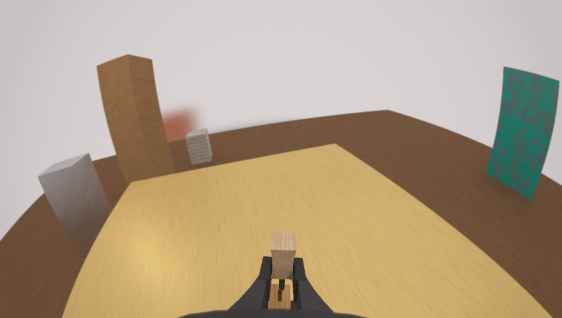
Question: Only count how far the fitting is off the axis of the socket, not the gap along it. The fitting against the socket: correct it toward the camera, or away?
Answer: away
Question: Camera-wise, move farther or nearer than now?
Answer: Farther
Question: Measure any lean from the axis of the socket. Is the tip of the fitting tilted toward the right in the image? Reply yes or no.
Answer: yes
